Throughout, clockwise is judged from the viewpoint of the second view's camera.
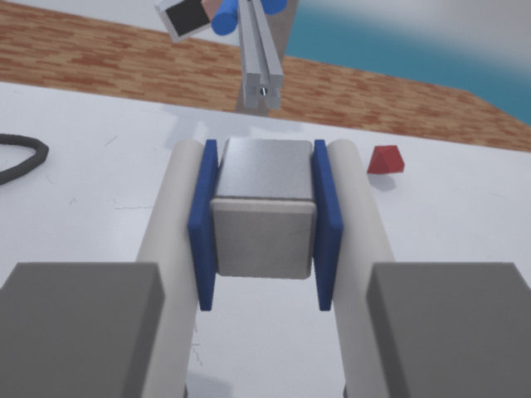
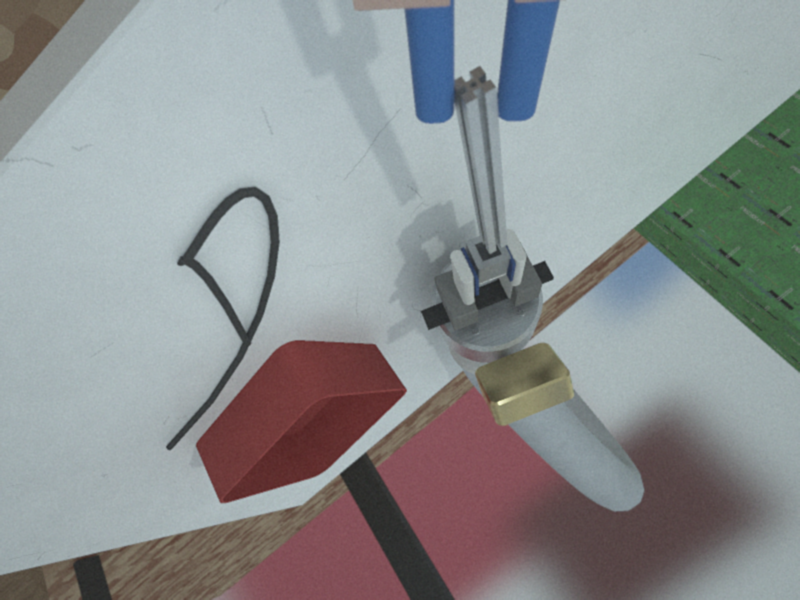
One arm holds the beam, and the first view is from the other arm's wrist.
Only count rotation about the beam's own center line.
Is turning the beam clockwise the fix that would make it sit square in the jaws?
Yes
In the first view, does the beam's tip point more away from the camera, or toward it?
Toward
